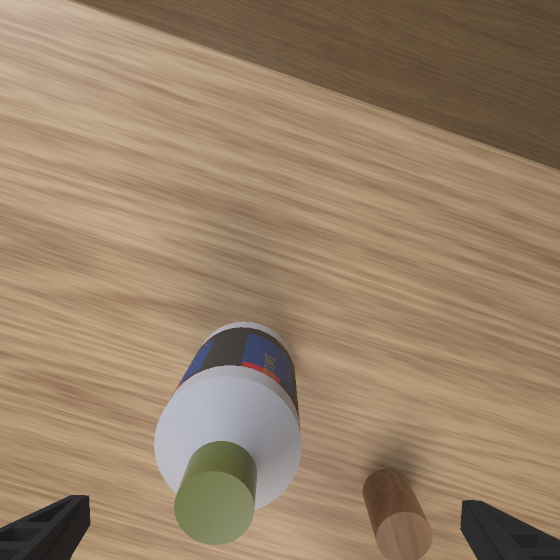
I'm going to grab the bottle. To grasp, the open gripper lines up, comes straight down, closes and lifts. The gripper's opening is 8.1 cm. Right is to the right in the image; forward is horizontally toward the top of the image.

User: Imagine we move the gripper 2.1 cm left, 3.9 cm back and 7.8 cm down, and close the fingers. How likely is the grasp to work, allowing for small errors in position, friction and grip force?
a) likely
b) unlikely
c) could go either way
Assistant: a

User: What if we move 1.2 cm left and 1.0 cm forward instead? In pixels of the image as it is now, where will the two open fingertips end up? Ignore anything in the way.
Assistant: (32, 466) and (408, 470)
